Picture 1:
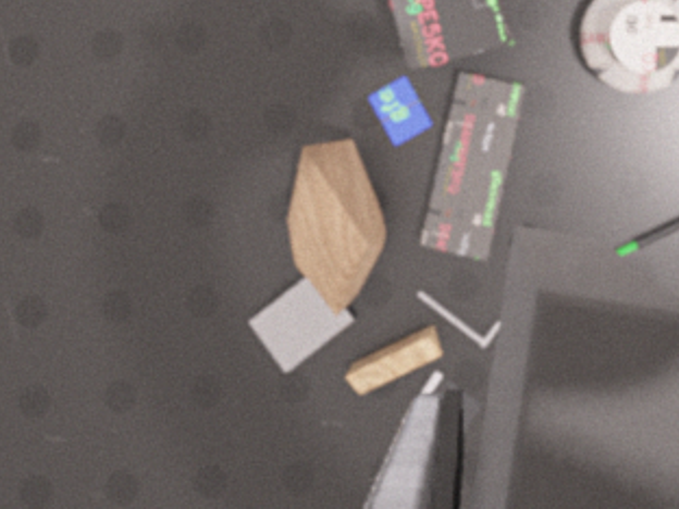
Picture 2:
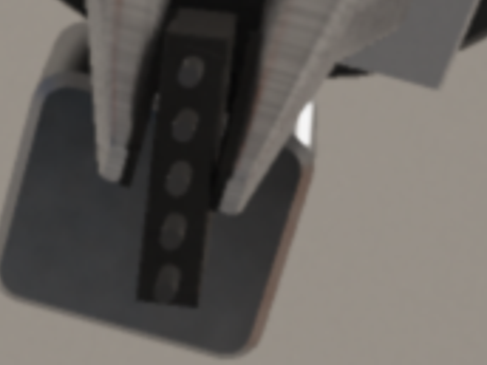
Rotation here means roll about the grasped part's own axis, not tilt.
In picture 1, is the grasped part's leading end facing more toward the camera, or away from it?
away
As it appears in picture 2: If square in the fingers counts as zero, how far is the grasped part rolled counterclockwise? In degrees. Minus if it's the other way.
9
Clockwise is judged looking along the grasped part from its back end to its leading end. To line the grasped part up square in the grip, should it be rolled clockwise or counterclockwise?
counterclockwise
